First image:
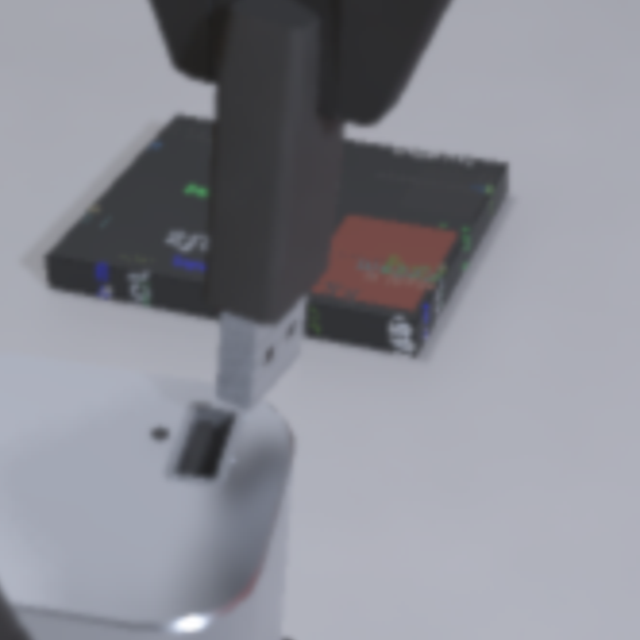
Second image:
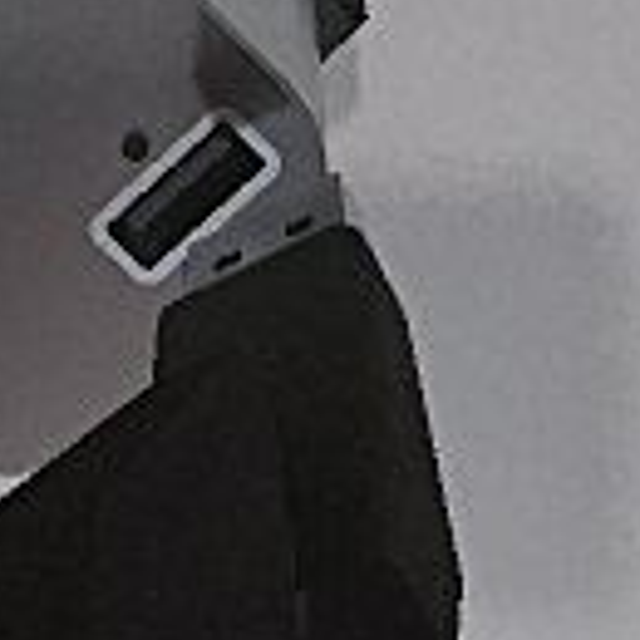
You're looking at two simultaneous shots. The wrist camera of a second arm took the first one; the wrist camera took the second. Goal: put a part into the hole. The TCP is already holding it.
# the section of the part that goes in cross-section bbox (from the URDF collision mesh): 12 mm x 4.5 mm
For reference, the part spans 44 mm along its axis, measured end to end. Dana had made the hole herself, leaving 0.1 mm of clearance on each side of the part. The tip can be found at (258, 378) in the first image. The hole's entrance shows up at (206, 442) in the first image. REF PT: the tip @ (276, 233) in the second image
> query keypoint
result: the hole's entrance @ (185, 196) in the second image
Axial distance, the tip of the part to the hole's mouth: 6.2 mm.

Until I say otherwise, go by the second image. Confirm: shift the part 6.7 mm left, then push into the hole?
Not yet. Roll the part 16.6 degrees counterclockwise, as seen from its tail end. Then make that move, and slide it straight in.
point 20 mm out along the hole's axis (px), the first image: (209, 290)
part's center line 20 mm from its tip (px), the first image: (272, 220)
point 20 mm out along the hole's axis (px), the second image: (168, 327)
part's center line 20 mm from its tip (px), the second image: (286, 386)
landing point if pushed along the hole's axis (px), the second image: (276, 197)
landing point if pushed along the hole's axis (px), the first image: (255, 422)
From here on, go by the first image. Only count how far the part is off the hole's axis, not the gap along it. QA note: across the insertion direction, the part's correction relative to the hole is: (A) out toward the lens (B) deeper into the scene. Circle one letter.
A
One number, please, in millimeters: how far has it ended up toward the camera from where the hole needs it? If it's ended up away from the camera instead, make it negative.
-3.8 mm
